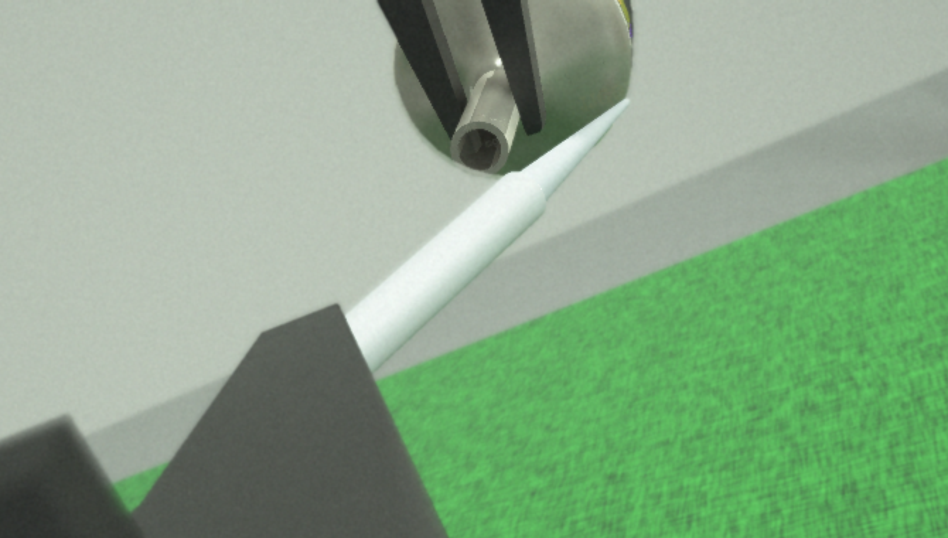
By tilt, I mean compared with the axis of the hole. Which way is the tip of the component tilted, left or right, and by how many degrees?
Right, 26 degrees
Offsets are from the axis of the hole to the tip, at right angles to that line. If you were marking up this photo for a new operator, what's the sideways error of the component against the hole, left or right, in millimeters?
Right, 25.0 mm
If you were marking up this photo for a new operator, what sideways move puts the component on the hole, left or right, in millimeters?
Left, 25.0 mm
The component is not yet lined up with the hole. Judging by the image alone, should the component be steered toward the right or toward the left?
Toward the left
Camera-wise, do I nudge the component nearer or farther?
farther
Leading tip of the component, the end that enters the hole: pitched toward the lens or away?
Toward the lens
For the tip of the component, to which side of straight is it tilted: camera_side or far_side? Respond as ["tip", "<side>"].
["tip", "camera_side"]
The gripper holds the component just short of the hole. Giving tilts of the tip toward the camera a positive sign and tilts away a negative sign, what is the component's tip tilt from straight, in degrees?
+19°
